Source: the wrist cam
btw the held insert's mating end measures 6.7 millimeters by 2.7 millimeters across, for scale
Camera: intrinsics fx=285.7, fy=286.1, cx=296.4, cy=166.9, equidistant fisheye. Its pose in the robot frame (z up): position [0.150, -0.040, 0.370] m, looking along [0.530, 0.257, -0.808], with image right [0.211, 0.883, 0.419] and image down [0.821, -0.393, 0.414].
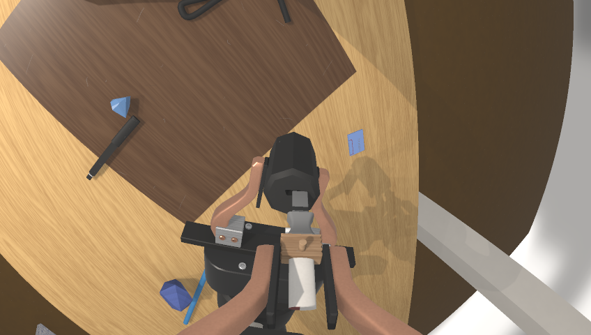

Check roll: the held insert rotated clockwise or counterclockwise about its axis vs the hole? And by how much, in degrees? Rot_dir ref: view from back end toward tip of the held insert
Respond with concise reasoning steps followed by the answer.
Across its tip, its midline runs from (292, 192) to (307, 193)
Matched to the hole, that would run from (292, 193) to (307, 193)
So it's rolled about 2° clockwise
Answer: clockwise, 2 deg
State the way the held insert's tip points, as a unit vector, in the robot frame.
[-0.11, 0.44, -0.89]
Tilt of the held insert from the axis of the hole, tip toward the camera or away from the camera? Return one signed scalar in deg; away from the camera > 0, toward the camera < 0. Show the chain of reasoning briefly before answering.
If it were straight, the held insert would be seen about 35° from end-on
It's seen about 45° from end-on
Its back end leans 45 - 35 = 10° away from the camera, so its tip points toward the camera
Answer: -10
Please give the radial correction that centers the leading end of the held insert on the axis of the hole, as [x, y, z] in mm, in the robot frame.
[-0.6, -2.7, -1.3]
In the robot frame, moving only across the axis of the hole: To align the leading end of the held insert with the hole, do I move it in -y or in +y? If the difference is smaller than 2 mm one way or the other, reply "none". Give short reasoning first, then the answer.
Move right ≈ -3.0 mm, along [0.21, 0.88, 0.42]
Move away from the camera ≈ 0.1 mm, along [0.98, -0.22, -0.04]
y: -3.0 × 0.88 + 0.1 × -0.22 = -2.7 mm
Answer: -y
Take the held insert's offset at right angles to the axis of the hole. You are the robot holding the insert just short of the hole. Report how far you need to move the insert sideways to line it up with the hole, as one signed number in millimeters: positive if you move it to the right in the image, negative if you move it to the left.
-3.0 mm
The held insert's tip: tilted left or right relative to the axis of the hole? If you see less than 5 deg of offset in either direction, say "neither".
neither
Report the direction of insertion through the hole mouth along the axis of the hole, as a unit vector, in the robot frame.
[0.06, 0.42, -0.91]
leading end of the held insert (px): (299, 193)
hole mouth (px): (292, 192)
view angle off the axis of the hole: 35 deg
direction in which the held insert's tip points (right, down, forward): [-0.01, -0.64, 0.77]
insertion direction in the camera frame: [0.00, -0.49, 0.87]
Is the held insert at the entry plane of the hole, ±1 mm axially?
yes
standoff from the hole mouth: 0.4 mm
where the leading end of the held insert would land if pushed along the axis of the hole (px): (299, 192)
